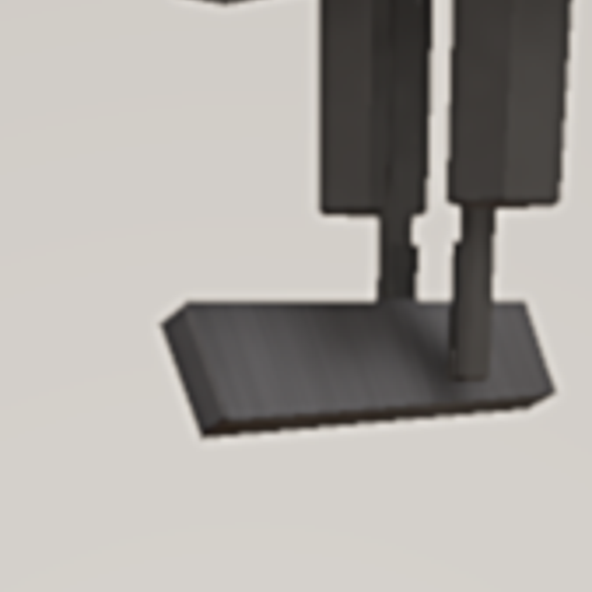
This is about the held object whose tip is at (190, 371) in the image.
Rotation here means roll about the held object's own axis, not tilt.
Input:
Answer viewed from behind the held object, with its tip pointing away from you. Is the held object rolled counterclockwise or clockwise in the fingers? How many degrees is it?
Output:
clockwise, 26.6 deg
